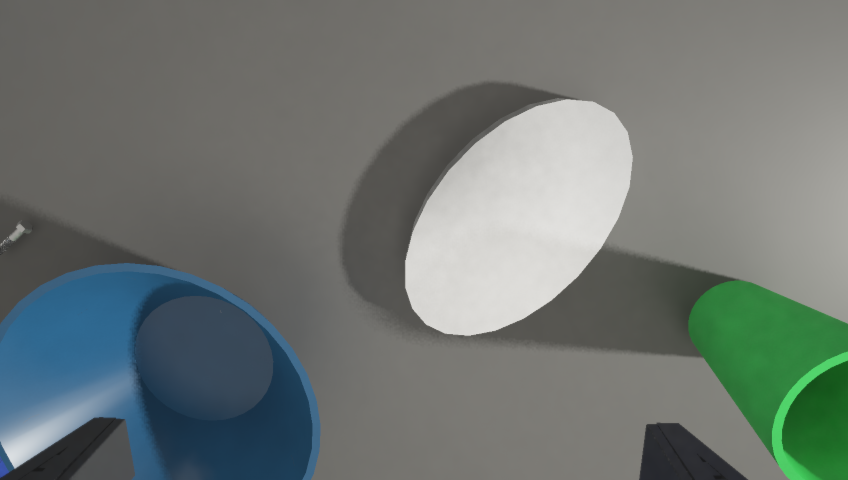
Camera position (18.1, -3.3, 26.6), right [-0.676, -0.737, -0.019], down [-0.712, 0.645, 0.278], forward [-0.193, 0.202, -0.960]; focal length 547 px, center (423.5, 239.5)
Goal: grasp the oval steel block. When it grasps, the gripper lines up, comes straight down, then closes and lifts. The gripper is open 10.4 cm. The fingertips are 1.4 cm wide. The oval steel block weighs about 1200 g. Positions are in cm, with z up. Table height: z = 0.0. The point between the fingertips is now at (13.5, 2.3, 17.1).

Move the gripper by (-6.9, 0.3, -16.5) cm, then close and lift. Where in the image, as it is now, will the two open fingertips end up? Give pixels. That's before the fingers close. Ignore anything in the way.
(400, 330) and (601, 331)

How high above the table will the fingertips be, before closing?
0.5 cm

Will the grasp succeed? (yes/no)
no

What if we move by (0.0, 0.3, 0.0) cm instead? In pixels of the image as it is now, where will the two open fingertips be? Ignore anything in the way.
(122, 454) and (629, 460)

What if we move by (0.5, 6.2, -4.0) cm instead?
(58, 465) and (408, 469)

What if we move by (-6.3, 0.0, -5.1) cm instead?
(372, 470) and (703, 474)
